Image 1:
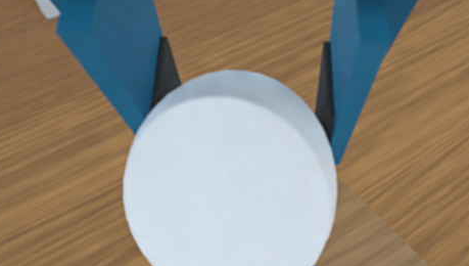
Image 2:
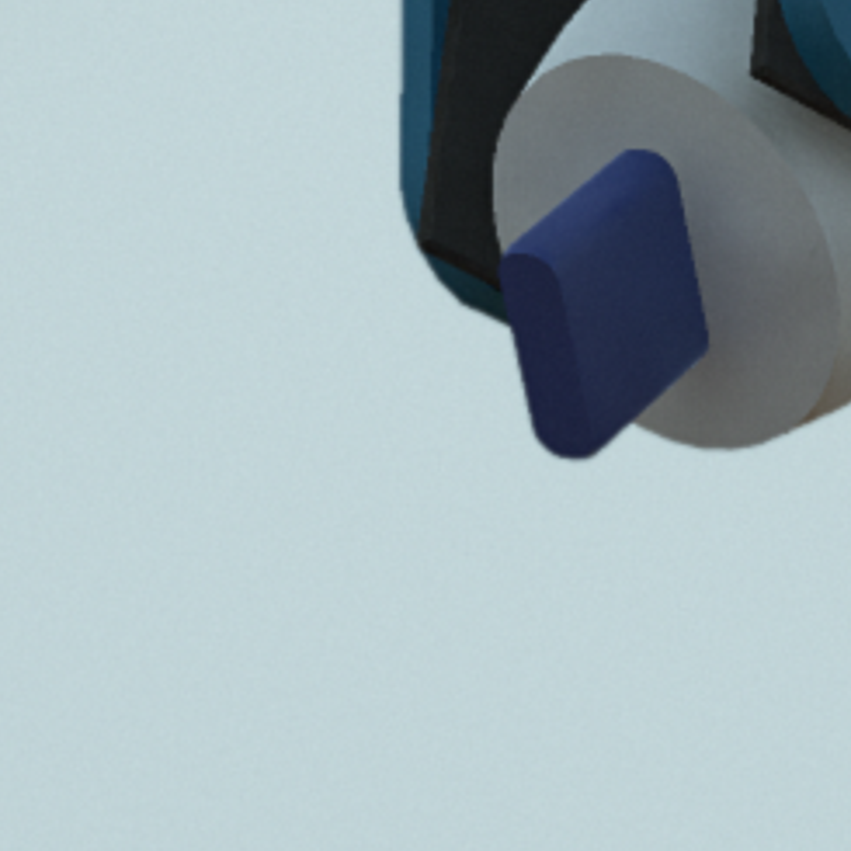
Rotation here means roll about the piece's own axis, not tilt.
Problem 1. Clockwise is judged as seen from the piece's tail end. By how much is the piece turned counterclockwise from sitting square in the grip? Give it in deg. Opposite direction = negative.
+28
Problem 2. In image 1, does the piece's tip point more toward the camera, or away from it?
Away
